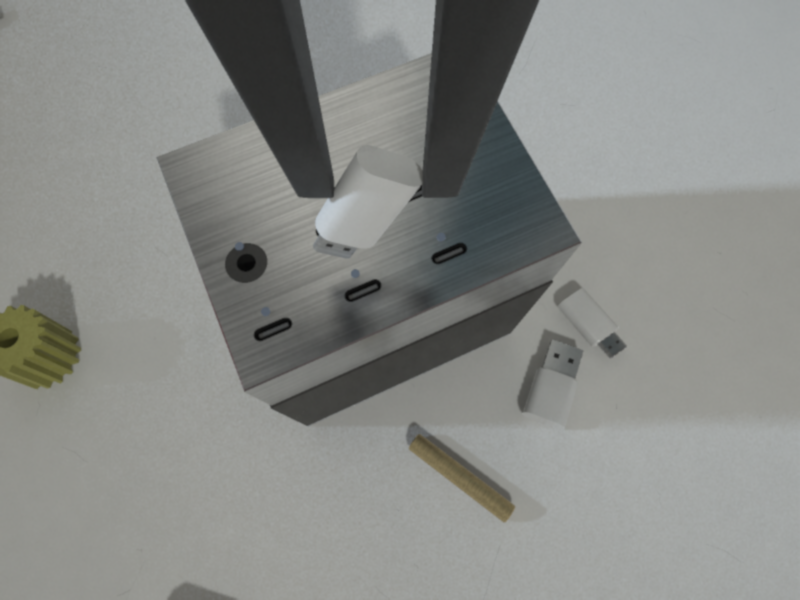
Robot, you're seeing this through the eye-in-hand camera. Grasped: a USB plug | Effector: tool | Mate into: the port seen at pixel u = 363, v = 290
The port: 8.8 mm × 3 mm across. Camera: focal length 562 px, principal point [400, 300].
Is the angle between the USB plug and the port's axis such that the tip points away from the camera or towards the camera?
towards
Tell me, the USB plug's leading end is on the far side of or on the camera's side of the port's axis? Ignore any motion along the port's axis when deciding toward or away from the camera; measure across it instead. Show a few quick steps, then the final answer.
Tip at [332, 251], port at [363, 290]
Gap along the axis ≈ 13.3 mm
Pushed straight in, it lands at [338, 273]
Its miss has a component of 22.7 px away from the camera
Scale that way ≈ 4.24 px/mm
Offset = 22.7 / 4.24 = 5.4 mm
Answer: far side
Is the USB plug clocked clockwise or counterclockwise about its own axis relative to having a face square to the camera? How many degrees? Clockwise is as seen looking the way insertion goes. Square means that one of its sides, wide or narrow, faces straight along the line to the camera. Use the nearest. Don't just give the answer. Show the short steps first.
Across its tip, its midline runs from [312, 246] to [350, 255]
Square to the camera, that would run from [315, 239] to [348, 262]
So it's rolled about 28° counterclockwise
Answer: 28° counterclockwise
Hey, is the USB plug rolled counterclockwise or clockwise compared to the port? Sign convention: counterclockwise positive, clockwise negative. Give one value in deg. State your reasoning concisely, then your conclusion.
Across its tip, its midline runs from [312, 246] to [350, 255]
Matched to the port, that would run from [314, 254] to [349, 248]
So it's rolled about 24° clockwise
Answer: -24
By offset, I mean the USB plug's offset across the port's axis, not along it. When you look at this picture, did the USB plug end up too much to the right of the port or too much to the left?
left
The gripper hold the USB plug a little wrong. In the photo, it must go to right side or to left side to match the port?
Right side
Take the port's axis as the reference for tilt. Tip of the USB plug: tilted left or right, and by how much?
Left by 29°
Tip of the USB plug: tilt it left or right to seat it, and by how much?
Right by 29°
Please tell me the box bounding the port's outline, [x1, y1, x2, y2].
[344, 279, 381, 302]
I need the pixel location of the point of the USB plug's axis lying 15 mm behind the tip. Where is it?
[362, 207]
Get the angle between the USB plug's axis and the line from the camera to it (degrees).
40
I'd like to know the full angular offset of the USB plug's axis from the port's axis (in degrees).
30
